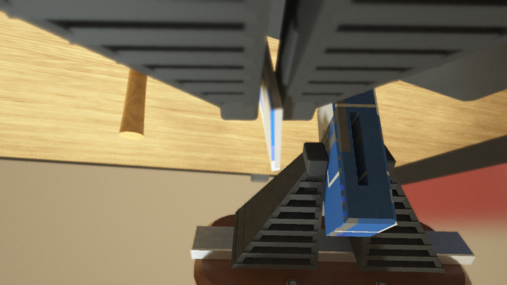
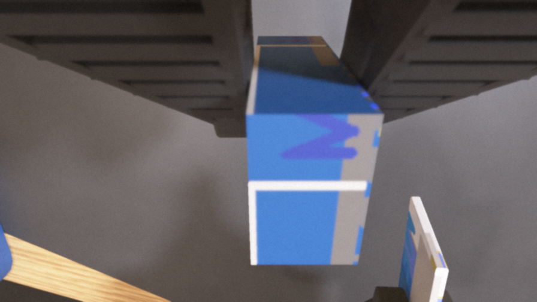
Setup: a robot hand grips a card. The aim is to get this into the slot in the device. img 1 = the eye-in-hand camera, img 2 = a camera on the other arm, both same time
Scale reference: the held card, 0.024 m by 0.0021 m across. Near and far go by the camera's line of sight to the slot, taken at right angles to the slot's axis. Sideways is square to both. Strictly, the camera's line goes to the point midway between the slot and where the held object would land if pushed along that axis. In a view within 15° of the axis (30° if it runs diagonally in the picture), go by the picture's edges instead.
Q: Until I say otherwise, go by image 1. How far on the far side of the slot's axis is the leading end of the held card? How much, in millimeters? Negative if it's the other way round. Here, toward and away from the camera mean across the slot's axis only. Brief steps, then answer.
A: Image 1: leading end at [268, 129], slot at [358, 146]
Image 2: leading end at [426, 227], slot at [298, 181]
Let g be the gap along the axis, d the offset away from image 1's camera, and s the offset to the right in image 1
s ≈ -25.5 mm
In image 1 it looks -9.9 mm out along the axis: 0.51 g + 0.84 d + 0.21 s = -9.9
In image 2 it looks 8.4 mm out along the axis: 0.84 g - 0.47 d + 0.28 s = 8.4
Solving: g = 11.5 mm, d = -12.4 mm
Final answer: -12.4
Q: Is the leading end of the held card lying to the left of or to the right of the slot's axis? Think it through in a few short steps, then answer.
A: Leading end at [268, 129], slot at [358, 146]
Gap along the axis ≈ 11.5 mm
Pushed straight in, it lands at [266, 146]
Its miss has a component of 84.7 px to the left
Scale that way ≈ 3.31 px/mm
Offset = 84.7 / 3.31 = 25.6 mm
Final answer: Left
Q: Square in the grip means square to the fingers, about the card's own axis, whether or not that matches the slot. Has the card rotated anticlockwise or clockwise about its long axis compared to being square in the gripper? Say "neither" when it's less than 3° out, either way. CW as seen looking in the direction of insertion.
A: Anticlockwise
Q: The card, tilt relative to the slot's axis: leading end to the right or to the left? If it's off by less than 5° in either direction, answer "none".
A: none
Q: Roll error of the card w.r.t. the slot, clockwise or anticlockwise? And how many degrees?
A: Anticlockwise, 10°
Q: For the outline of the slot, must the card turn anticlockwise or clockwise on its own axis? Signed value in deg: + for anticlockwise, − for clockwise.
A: -10
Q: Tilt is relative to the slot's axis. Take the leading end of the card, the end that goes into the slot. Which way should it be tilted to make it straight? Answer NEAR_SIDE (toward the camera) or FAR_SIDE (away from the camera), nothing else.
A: NEAR_SIDE
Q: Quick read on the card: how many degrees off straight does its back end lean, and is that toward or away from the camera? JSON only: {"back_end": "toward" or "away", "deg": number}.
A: {"back_end": "toward", "deg": 3}
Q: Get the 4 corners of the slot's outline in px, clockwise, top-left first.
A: [349, 111], [358, 111], [368, 185], [358, 185]
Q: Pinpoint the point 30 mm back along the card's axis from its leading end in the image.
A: [264, 59]
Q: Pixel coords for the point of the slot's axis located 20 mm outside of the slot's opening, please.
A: [383, 113]
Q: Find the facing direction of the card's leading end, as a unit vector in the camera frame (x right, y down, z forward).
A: [0.06, 0.39, 0.92]
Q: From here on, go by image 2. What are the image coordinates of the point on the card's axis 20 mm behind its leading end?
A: [415, 292]
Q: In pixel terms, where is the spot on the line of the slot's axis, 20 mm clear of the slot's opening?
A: [294, 253]
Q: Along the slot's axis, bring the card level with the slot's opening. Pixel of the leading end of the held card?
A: [439, 183]
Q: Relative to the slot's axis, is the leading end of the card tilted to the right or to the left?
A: Left
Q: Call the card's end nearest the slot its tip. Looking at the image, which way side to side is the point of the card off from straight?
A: Left
